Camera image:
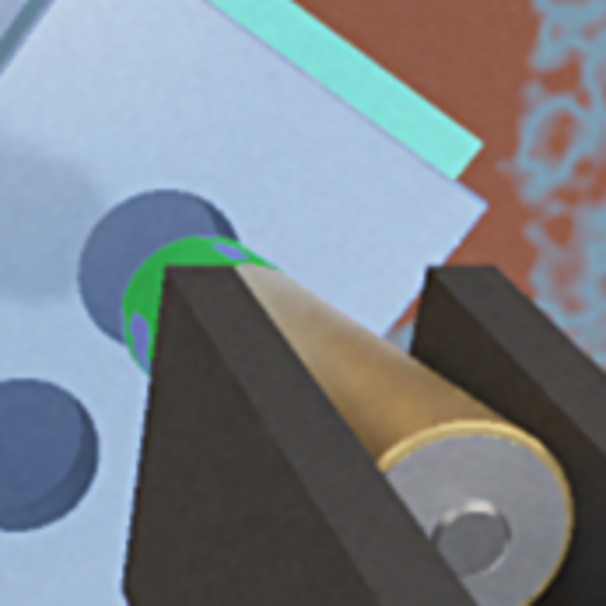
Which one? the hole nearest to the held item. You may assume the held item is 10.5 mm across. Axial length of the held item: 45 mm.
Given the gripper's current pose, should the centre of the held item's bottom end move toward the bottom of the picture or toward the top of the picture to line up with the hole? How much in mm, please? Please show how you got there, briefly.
Tip at (197, 311), hole at (160, 271)
Gap along the axis ≈ 9.7 mm
Pushed straight in, it lands at (159, 284)
Its miss has a component of 13.1 px toward the bottom of the picture
Scale that way ≈ 13.84 px/mm
Offset = 13.1 / 13.84 = 0.9 mm
So: Up, 0.9 mm
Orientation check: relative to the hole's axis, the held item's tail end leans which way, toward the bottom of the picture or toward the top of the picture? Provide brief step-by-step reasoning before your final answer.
Tip at (197, 311)
30 mm back along its center line: (354, 443)
If it were straight, that would be at (356, 427)
The difference has a component of 16.4 px toward the bottom of the picture
At about 18.51 px/mm, that's 16.4 / 18.51 = 0.9 mm
Its tail end leans asin(0.9 / 30) = 2° that way, so its tip points toward the top of the picture
So: Down
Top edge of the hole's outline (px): (166, 188)
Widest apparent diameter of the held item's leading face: 156 px
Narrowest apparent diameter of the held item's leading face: 141 px
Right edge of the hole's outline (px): (243, 271)
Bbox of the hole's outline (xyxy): [77, 189, 243, 351]
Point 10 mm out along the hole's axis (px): (199, 298)
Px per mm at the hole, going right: 14.0
